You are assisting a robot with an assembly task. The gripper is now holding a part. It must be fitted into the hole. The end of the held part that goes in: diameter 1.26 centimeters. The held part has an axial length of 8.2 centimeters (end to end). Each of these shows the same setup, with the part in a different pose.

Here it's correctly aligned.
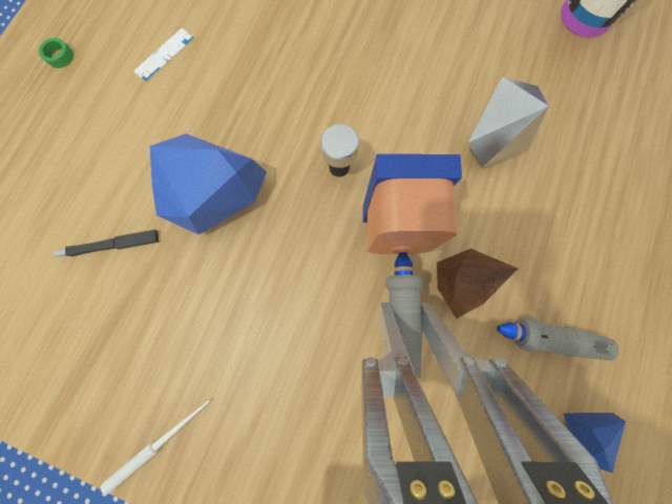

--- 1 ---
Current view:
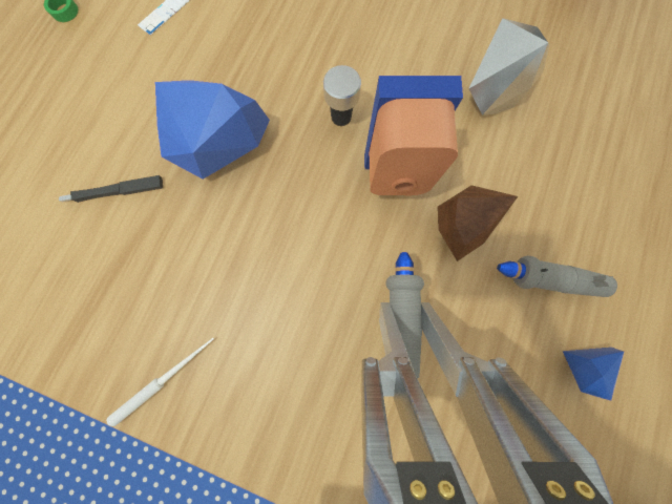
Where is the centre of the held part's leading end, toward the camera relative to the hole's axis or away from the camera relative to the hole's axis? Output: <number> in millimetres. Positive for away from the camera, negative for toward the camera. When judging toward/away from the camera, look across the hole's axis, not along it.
5

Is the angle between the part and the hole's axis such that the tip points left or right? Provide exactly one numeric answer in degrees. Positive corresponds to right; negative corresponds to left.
1

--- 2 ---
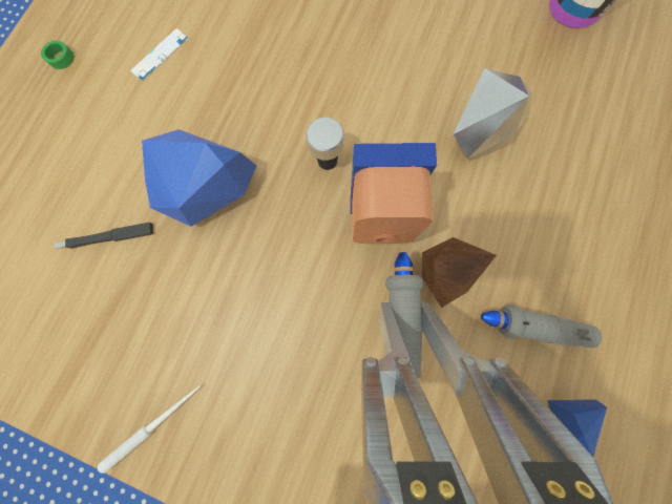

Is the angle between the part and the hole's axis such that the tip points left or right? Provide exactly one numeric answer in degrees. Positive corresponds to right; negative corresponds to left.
0

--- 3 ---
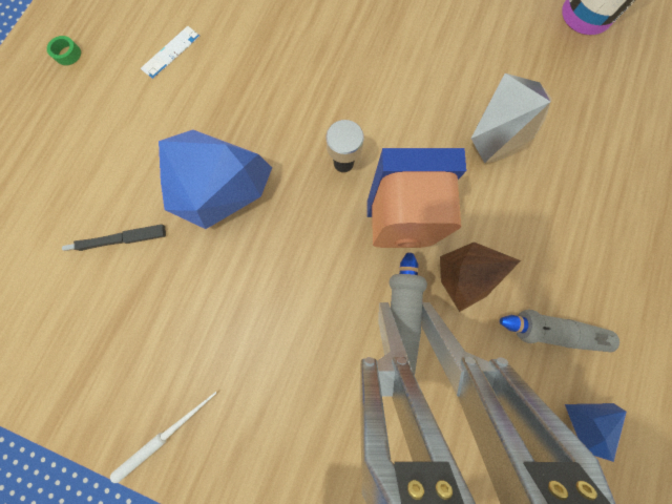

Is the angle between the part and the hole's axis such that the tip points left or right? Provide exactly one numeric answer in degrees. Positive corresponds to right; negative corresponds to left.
6

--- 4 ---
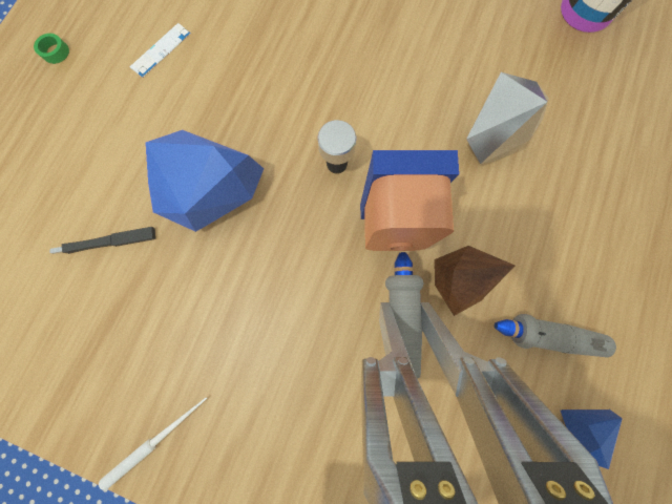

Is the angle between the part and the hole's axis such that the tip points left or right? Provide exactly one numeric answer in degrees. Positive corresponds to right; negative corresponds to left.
0

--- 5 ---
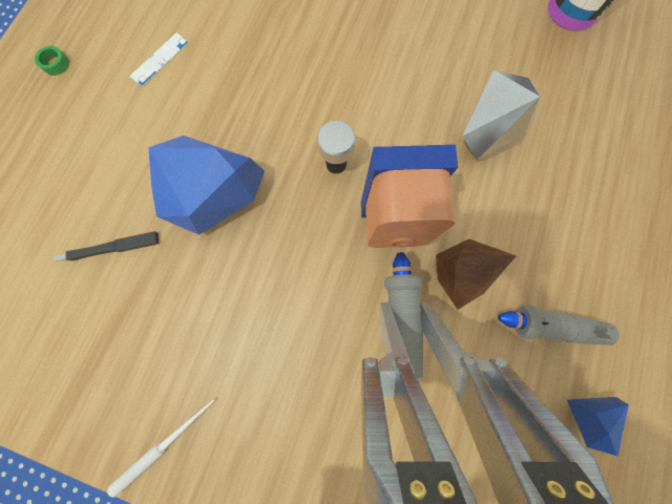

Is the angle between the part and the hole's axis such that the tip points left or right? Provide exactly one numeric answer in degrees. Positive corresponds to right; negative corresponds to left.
0

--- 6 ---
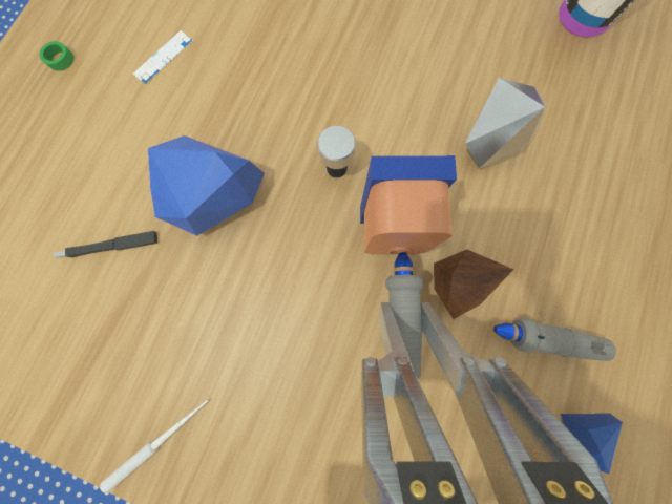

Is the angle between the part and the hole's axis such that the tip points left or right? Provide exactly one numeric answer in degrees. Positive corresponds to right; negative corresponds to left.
0
